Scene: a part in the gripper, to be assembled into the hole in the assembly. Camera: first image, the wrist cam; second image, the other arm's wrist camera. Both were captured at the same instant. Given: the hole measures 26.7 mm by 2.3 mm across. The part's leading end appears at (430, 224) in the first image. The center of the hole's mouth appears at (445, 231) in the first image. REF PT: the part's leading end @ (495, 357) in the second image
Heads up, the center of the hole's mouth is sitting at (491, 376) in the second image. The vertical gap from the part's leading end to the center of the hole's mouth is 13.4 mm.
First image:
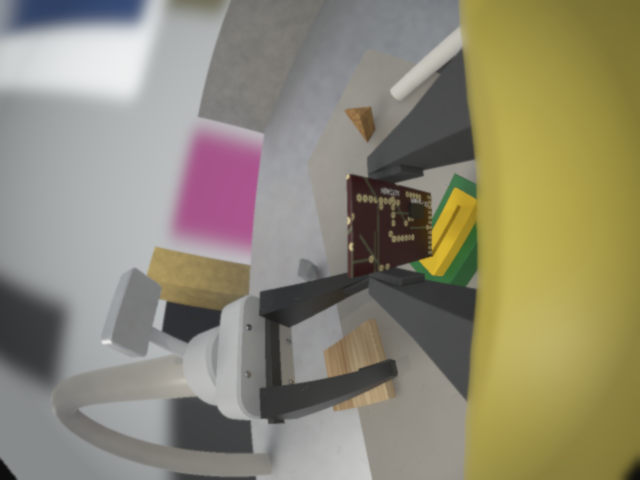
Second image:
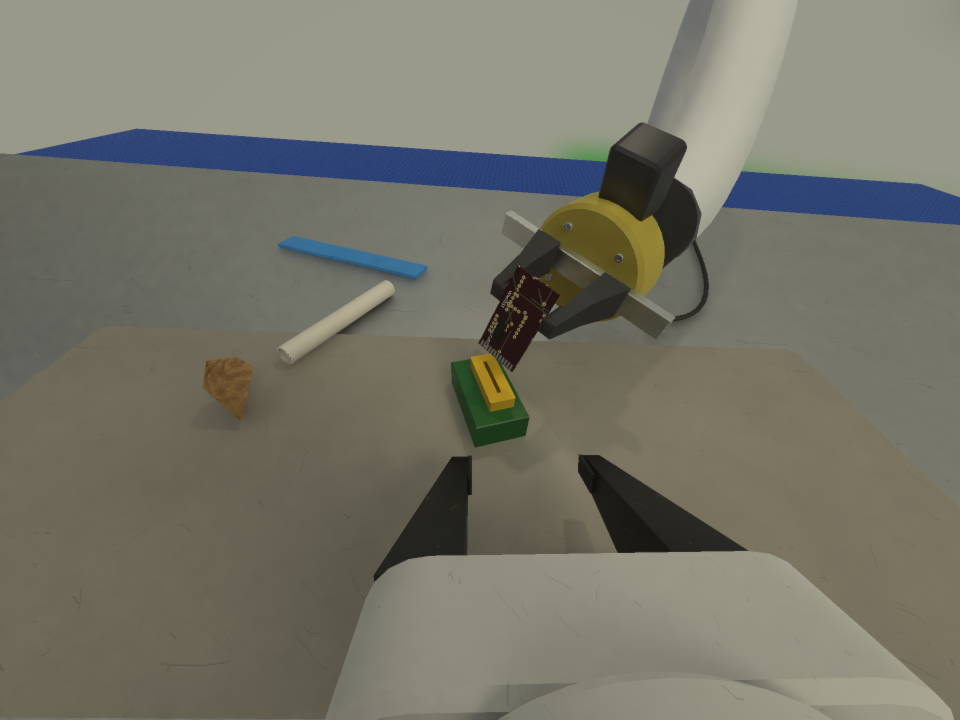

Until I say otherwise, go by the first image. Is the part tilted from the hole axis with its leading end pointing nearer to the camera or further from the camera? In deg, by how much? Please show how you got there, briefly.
If it were straight, the part would be seen about 42° from end-on
It's seen about 23° from end-on
Its rear end leans 42 - 23 = 19° nearer to the camera, so its leading end points further from the camera
Answer: 19° further
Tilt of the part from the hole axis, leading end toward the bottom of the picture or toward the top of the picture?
Up
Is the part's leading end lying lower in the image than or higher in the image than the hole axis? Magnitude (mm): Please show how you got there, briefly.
Leading end at (430, 224), hole at (445, 231)
Gap along the axis ≈ 13.4 mm
Pushed straight in, it lands at (448, 230)
Its miss has a component of 1.7 px toward the top of the picture
Scale that way ≈ 2.24 px/mm
Offset = 1.7 / 2.24 = 0.8 mm
Answer: 0.8 mm higher
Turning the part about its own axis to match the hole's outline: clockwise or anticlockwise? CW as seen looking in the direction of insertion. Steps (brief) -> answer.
Across its leading end, its midline runs from (429, 193) to (430, 256)
Matched to the hole, that would run from (444, 196) to (416, 251)
So it's rolled about 32° anticlockwise
Answer: Clockwise
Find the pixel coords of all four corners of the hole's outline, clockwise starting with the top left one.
(457, 204), (461, 206), (432, 257), (429, 254)
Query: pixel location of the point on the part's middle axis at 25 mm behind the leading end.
(400, 225)
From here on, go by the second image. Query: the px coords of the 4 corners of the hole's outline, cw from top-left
(482, 361), (486, 361), (501, 392), (497, 393)
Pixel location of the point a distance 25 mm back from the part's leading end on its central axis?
(515, 321)
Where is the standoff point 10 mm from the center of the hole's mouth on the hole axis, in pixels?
(493, 363)
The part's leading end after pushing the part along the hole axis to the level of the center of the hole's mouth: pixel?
(493, 374)
